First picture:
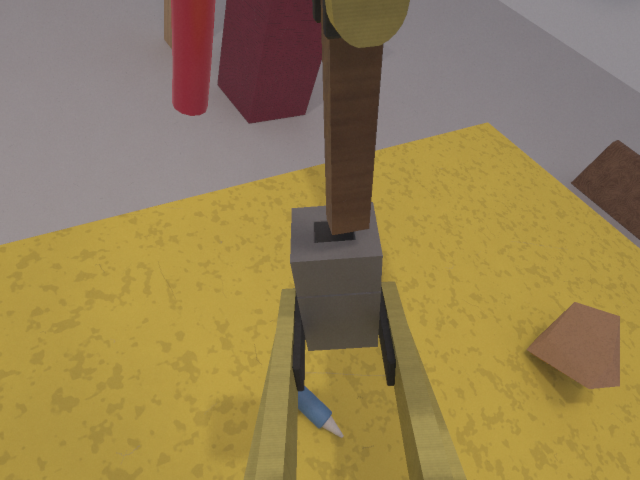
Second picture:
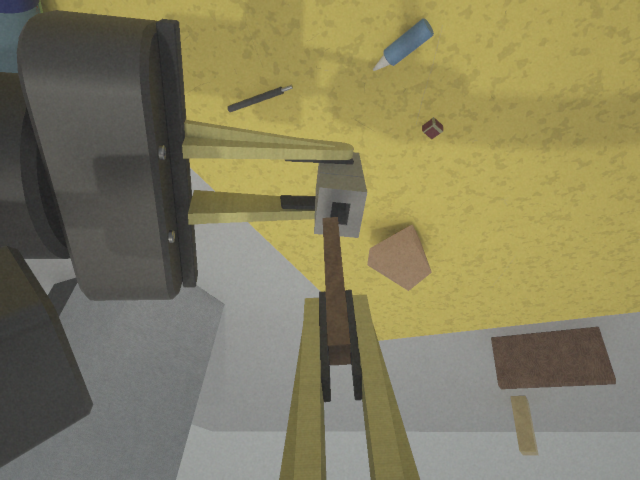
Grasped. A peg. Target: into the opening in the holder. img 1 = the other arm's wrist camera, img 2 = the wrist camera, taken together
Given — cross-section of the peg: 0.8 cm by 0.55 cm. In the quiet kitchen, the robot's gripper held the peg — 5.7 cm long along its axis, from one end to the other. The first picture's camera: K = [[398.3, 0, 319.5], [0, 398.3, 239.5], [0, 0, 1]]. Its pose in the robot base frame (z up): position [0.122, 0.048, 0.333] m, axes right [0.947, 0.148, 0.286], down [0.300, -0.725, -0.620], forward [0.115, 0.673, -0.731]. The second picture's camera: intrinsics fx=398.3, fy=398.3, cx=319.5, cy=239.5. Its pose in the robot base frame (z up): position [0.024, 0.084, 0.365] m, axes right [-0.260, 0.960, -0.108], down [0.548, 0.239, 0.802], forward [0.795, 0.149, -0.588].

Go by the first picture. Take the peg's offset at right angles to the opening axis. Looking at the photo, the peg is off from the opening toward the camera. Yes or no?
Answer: Yes
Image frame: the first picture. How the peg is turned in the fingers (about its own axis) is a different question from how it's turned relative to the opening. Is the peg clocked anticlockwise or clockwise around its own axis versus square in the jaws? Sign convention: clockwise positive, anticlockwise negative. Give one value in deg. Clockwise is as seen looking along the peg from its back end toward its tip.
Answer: 0
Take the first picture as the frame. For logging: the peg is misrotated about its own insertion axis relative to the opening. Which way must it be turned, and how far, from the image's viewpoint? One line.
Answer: clockwise 10 degrees
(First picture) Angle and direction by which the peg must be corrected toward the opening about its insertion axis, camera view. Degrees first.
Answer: 10° clockwise
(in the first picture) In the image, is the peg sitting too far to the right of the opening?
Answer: Yes
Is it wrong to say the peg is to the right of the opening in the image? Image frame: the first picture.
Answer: No
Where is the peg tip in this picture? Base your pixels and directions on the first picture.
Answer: (347, 224)
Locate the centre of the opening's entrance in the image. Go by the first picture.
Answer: (334, 230)
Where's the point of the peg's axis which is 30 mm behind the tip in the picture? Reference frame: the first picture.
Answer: (350, 85)
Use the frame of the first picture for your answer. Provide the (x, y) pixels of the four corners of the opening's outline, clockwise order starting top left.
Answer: (313, 221), (352, 218), (355, 239), (314, 242)
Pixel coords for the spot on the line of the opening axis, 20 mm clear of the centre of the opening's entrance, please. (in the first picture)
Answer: (328, 156)
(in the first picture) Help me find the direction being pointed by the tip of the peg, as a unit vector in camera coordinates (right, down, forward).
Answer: [0.03, 0.71, 0.70]
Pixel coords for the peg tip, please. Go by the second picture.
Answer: (330, 226)
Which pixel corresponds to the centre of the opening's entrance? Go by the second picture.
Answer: (339, 213)
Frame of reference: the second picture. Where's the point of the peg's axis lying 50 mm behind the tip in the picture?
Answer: (338, 332)
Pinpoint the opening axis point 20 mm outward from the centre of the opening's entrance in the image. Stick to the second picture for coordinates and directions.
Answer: (341, 243)
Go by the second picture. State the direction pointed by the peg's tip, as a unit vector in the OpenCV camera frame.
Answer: [-0.02, -0.59, 0.81]
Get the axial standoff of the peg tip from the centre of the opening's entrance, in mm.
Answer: 4.7 mm
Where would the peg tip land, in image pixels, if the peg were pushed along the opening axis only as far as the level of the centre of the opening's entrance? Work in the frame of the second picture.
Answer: (330, 219)
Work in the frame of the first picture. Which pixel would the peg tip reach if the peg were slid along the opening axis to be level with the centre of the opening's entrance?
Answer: (348, 239)
